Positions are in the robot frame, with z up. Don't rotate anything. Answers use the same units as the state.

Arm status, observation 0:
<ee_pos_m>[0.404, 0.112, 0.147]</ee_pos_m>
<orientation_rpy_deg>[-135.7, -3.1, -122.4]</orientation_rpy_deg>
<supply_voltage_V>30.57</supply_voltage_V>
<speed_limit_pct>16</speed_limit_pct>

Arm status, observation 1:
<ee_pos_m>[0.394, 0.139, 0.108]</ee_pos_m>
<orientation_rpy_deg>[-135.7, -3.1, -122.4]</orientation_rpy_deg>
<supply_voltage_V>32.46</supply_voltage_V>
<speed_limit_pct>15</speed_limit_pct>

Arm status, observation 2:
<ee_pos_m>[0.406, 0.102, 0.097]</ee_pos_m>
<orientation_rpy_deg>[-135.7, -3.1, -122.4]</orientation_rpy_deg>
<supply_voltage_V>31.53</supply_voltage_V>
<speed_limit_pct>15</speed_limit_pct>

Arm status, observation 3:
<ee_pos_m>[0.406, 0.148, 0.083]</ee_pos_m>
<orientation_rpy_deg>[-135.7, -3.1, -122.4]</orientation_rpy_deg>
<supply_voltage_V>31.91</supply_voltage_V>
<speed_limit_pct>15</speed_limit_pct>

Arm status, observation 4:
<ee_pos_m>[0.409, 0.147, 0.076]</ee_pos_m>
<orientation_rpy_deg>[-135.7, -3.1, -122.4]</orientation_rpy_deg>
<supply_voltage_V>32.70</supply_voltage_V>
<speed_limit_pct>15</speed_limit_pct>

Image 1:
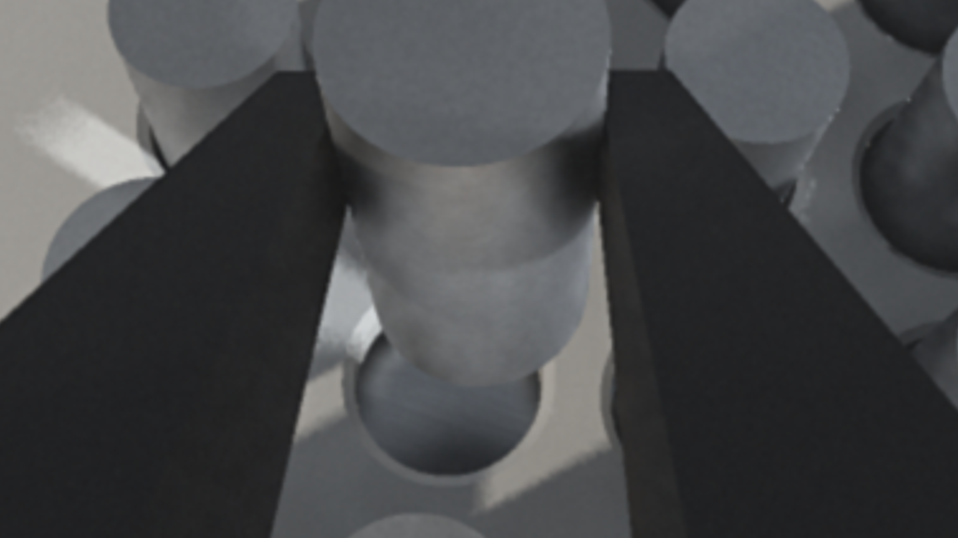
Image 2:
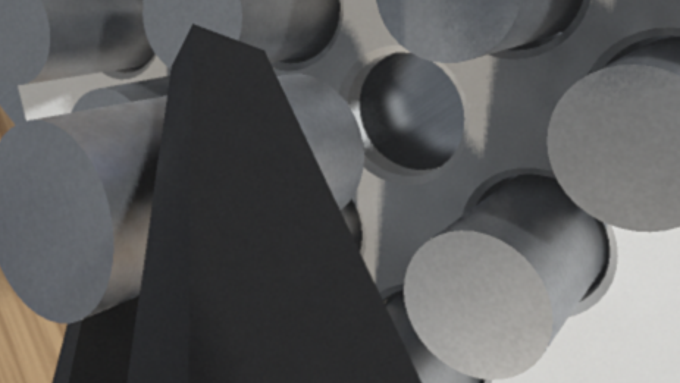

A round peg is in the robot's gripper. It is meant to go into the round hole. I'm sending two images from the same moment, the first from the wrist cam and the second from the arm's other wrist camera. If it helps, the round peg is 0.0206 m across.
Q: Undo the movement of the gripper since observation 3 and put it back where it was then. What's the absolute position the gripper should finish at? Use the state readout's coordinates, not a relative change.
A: [0.406, 0.148, 0.083]
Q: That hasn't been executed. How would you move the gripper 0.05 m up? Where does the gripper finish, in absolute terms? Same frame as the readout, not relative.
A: [0.409, 0.147, 0.126]
